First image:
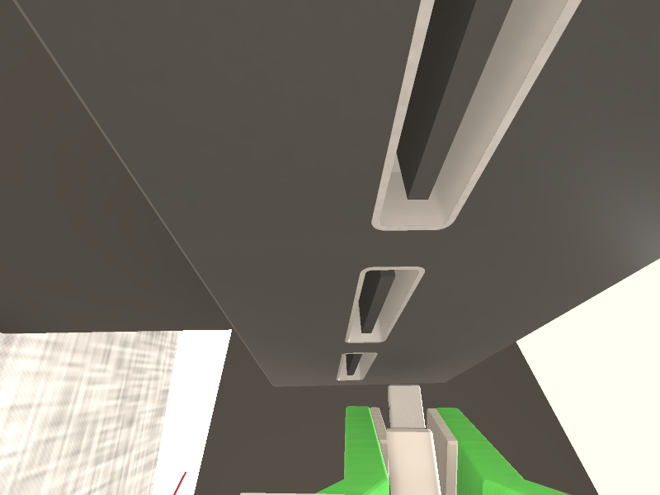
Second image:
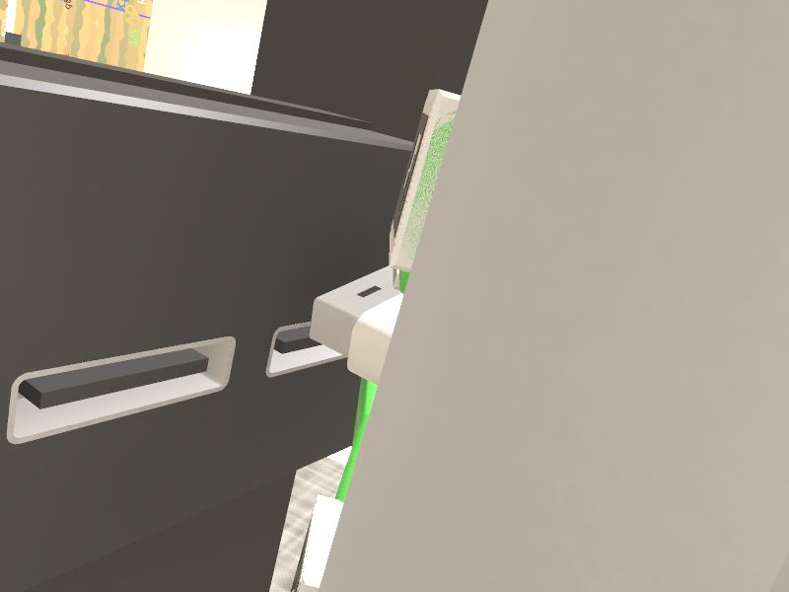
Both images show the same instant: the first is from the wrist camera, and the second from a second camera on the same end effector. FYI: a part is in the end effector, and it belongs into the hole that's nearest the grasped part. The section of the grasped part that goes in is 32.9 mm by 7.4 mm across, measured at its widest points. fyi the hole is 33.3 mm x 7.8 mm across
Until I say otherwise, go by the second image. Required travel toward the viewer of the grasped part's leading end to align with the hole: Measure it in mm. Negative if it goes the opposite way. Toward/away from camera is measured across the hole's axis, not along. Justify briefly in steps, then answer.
The second image: leading end at (370, 290), hole at (334, 339)
The first image: leading end at (401, 392), hole at (354, 368)
Let g be the gap along the axis, d the offset away from the second image's camera, and s the offset downward in the second image
s ≈ -10.9 mm
In the second image it looks 2.0 mm out along the axis: 0.84 g + 0.55 d + 0.03 s = 2.0
In the first image it looks 12.9 mm across the axis (right is positive): -0.45 d - 0.89 s = 12.9
Solving: g = 7.4 mm, d = -7.1 mm
So: -7.1

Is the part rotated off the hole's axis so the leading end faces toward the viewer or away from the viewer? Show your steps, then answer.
If it were straight, the part would be seen about 58° from end-on
It's seen about 62° from end-on
Its tail end leans 62 - 58 = 4° away from the viewer, so its leading end points toward the viewer
So: Toward

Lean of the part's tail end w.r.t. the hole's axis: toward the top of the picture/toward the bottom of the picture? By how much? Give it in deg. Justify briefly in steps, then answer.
Leading end at (370, 290)
10 mm back along its center line: (417, 311)
If it were straight, that would be at (416, 309)
The difference has a component of 1.0 px toward the bottom of the picture
At about 5.89 px/mm, that's 1.0 / 5.89 = 0.2 mm
Its tail end leans asin(0.2 / 10) = 1° that way, so its leading end points toward the top of the picture
So: Down, 1 deg

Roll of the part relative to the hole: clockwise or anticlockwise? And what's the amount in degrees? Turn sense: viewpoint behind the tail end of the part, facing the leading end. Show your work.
Across its leading end, its midline runs from (367, 308) to (373, 271)
Matched to the hole, that would run from (365, 309) to (375, 270)
So it's rolled about 11° anticlockwise
So: Anticlockwise, 11 deg

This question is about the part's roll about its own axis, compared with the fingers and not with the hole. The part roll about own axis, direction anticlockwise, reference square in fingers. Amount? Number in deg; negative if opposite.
11
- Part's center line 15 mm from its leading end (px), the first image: (407, 456)
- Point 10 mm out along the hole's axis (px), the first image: (356, 405)
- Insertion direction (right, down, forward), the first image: [-0.03, -0.82, 0.57]
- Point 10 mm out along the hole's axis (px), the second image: (375, 359)
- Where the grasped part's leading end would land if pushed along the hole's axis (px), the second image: (339, 277)
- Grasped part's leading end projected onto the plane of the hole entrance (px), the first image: (397, 365)

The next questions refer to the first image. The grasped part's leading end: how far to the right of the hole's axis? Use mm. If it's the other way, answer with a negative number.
13.0

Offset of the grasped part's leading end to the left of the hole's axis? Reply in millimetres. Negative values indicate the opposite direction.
-13.0

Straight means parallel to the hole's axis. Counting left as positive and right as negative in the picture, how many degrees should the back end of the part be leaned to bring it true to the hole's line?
-3°
